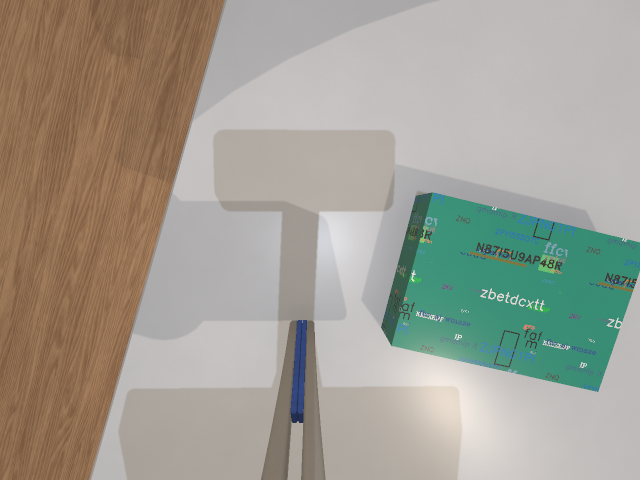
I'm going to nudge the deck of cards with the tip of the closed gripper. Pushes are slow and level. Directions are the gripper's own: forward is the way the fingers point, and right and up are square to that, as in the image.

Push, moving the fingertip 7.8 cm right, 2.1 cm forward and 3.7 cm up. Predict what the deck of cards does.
It slides, and turns clockwise by about 20° (seen from above).
